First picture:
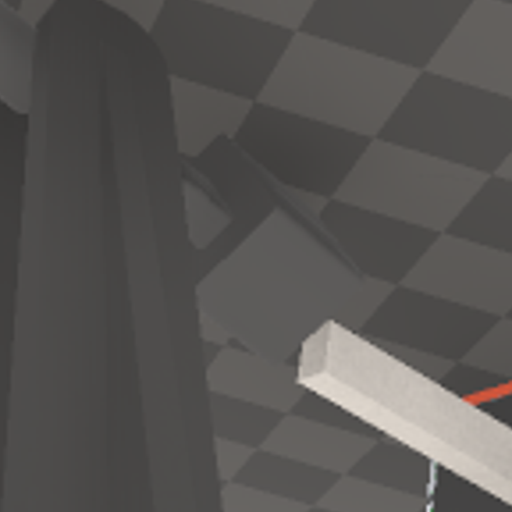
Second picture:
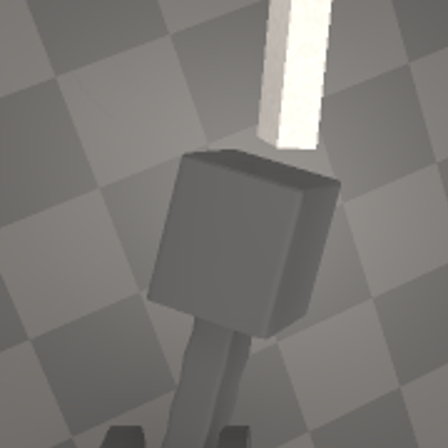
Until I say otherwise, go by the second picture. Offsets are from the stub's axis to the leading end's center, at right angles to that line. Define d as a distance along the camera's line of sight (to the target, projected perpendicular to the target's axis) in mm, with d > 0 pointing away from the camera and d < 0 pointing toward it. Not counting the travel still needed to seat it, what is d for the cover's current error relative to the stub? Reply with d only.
6.1
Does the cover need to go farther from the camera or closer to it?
Closer to the camera, by 6.1 mm.
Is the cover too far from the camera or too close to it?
Too far from the camera, by 6.1 mm.
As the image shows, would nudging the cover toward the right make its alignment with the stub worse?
No
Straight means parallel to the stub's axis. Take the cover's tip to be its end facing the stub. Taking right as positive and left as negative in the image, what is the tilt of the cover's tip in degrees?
9.0°
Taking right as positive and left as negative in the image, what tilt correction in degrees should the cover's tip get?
-9.0°
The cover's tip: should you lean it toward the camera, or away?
toward
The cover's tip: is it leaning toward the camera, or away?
away
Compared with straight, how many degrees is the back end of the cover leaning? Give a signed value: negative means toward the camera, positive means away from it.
-2.9°
